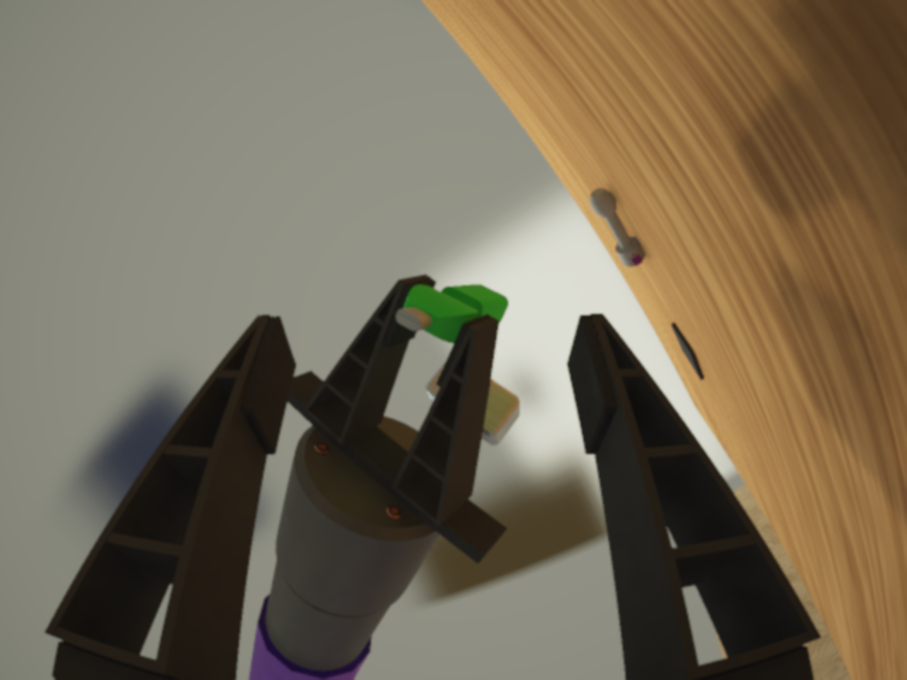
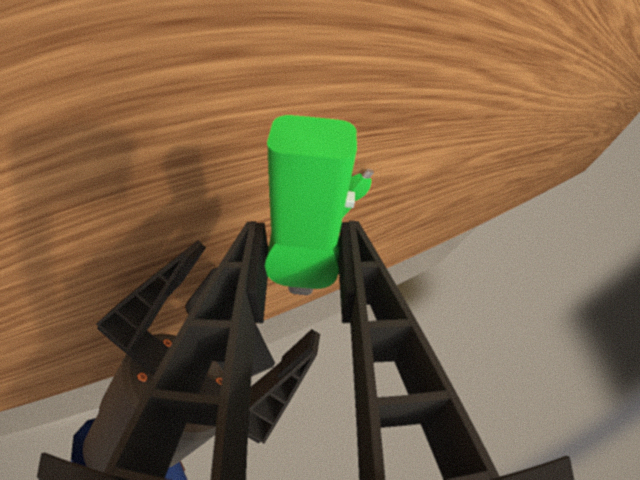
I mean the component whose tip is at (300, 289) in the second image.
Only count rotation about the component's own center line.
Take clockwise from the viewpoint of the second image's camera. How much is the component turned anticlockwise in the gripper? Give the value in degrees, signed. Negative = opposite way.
-4
